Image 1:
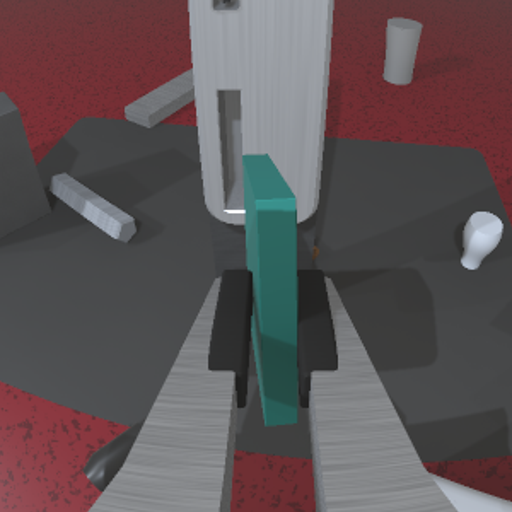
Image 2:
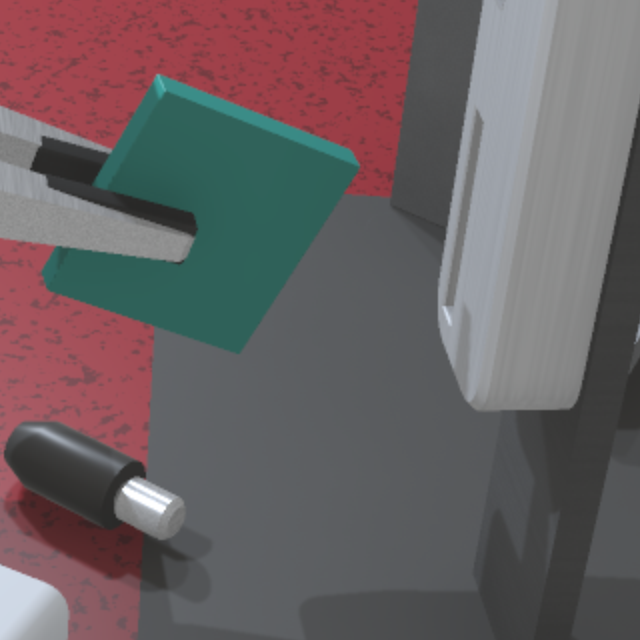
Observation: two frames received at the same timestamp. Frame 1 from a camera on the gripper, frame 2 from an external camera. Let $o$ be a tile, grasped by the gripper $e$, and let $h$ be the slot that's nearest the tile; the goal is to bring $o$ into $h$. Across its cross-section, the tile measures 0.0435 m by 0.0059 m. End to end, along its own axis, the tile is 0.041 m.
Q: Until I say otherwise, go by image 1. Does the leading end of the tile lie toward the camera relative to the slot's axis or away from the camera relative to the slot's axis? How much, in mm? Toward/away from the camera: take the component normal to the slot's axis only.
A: away, 1.4 mm

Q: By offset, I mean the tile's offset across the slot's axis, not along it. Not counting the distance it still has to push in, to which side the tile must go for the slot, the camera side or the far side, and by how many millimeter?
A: To the camera side, 1.4 mm.

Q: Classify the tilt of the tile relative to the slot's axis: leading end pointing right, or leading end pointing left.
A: left

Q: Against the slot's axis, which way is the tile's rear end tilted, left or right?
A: right

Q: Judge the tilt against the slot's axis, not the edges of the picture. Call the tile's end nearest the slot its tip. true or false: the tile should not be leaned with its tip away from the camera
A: true

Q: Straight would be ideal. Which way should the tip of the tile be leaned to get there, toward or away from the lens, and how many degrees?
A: Toward the lens, 26°
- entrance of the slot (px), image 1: x=231, y=156
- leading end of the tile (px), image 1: x=258, y=242
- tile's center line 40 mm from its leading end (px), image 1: x=278, y=326
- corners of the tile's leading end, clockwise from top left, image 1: x=242, y=154, x=267, y=153, x=272, y=317, x=249, y=319
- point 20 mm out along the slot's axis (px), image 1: x=226, y=200
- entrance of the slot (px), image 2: x=462, y=217
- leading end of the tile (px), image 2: x=295, y=254
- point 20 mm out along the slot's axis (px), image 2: x=357, y=218
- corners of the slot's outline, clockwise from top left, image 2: x=474, y=106, x=482, y=123, x=450, y=324, x=443, y=305
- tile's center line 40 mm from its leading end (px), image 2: x=105, y=185
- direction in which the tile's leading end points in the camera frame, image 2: [0.84, 0.29, 0.46]
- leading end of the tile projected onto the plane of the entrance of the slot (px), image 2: x=470, y=253
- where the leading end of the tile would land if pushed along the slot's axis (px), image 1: x=260, y=163

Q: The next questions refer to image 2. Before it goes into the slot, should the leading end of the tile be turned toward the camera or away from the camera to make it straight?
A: toward
